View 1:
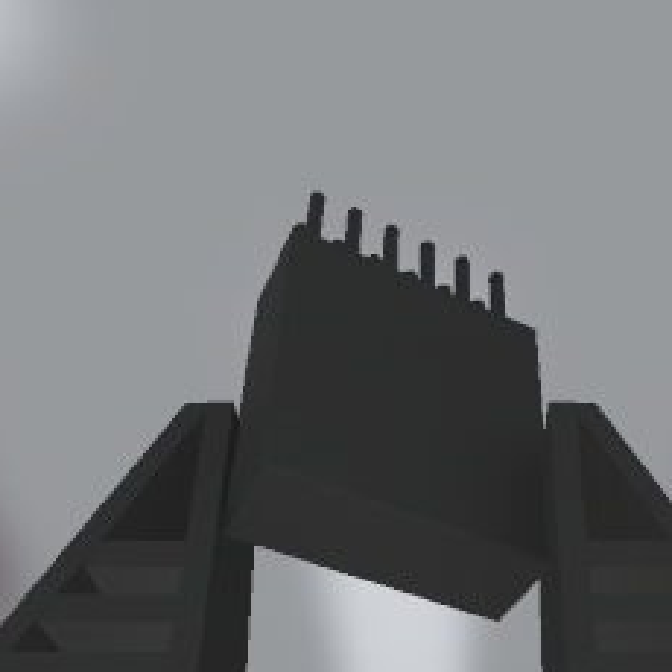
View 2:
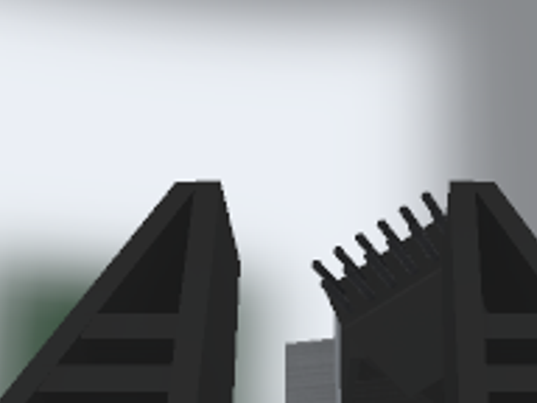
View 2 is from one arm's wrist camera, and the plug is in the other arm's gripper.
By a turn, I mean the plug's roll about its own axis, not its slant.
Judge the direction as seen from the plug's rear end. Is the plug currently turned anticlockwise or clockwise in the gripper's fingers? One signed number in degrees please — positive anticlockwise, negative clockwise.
-28
